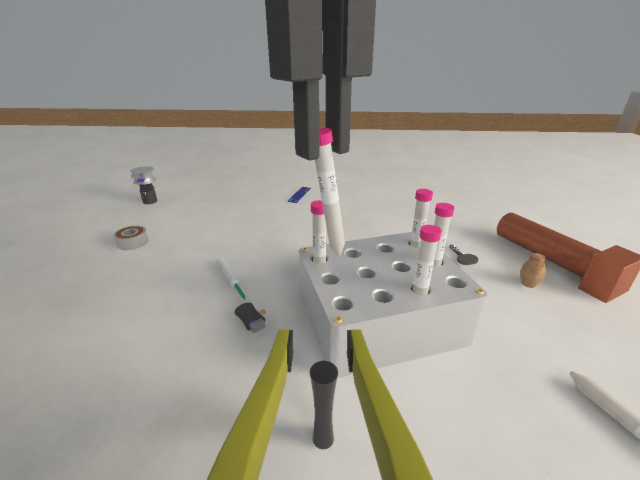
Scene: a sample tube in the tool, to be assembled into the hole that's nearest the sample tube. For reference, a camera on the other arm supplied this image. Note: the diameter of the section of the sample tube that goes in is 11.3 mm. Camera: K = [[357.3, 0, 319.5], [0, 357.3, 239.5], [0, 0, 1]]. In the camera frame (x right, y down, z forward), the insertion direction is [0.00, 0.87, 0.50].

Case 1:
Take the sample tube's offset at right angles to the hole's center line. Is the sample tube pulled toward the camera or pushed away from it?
pulled
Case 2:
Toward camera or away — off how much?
6.2 mm toward the camera.
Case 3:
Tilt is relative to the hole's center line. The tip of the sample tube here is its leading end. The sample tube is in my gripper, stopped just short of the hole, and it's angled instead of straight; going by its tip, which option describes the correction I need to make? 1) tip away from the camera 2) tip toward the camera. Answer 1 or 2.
2
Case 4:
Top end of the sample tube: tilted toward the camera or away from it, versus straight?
Toward
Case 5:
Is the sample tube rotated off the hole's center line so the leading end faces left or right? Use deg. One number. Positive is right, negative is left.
9
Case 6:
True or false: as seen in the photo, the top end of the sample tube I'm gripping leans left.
True
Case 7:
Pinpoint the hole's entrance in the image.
[330, 278]
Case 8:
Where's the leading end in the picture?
[338, 254]
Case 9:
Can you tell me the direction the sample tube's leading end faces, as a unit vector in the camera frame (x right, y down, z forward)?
[0.15, 0.82, 0.55]
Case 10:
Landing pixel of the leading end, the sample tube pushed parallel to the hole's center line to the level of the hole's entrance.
[337, 283]
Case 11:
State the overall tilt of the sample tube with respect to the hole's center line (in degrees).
10
